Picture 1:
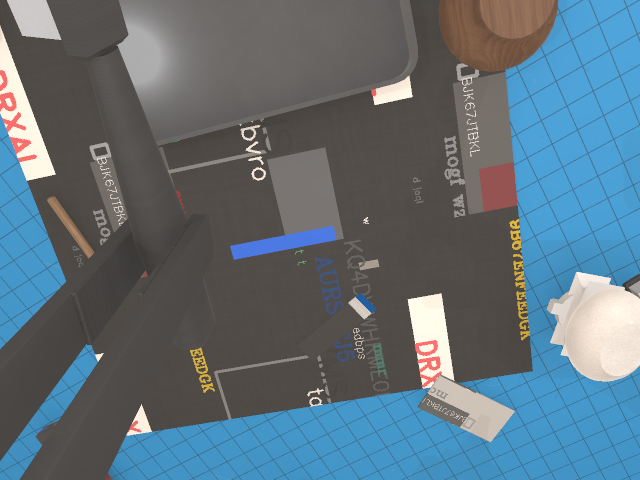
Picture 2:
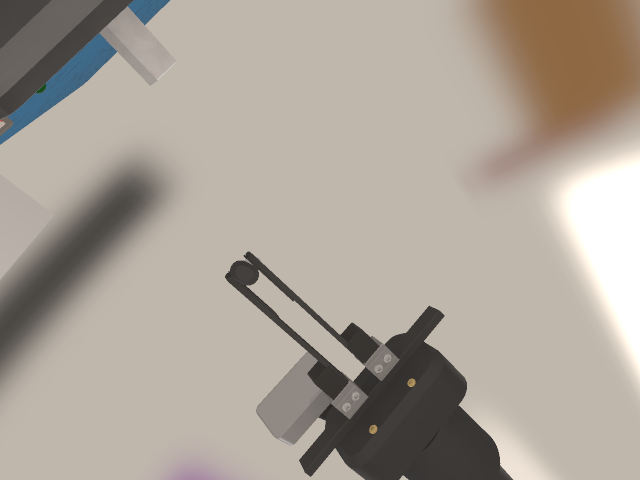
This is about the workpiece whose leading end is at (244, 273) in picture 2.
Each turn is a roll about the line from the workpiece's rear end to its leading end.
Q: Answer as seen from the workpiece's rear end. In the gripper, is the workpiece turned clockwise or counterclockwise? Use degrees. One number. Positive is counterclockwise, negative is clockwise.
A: -16
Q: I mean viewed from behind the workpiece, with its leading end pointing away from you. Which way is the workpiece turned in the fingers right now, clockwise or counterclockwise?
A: clockwise
